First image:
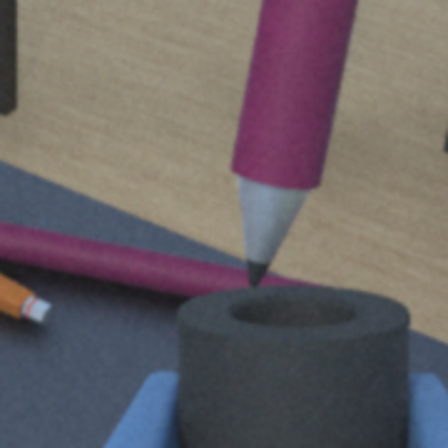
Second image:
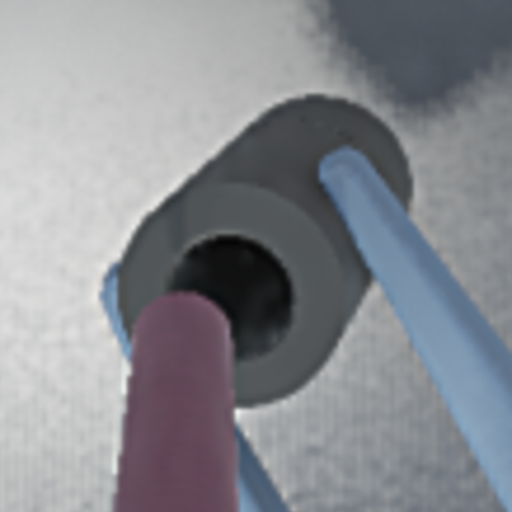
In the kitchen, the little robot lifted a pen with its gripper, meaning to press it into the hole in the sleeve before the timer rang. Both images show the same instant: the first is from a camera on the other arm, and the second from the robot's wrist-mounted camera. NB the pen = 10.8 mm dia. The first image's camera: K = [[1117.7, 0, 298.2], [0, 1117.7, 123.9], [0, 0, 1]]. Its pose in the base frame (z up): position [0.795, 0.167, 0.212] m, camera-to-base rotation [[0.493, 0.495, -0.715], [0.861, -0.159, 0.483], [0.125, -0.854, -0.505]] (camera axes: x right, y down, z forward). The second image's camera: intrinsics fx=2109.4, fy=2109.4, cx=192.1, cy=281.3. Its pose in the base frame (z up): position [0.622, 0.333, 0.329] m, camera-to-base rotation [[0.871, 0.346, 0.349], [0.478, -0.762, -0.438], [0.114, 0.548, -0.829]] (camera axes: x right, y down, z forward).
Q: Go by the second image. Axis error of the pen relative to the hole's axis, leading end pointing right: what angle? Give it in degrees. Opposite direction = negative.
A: -12

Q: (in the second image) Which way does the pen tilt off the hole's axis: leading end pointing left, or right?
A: left

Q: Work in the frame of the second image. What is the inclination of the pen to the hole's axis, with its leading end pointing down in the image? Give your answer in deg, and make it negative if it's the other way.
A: 0

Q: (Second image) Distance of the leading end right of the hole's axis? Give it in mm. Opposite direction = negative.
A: -5.0

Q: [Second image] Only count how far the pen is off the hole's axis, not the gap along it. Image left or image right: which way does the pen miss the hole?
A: Image left
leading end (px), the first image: (253, 285)
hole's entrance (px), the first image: (294, 310)
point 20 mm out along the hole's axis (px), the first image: (295, 141)
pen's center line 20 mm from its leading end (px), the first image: (285, 123)
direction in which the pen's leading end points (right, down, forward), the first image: [-0.19, 0.97, 0.18]
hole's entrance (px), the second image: (229, 297)
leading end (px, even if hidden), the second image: (183, 308)
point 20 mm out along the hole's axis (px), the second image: (192, 343)
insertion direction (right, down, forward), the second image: [0.22, -0.24, 0.95]
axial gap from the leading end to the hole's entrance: 2.6 mm
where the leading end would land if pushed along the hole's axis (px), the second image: (187, 302)
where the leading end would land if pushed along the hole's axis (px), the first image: (253, 306)

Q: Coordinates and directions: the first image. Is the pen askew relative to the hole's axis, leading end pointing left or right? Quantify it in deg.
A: 11 degrees left

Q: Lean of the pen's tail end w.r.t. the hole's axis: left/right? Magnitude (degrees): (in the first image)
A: 11 degrees right
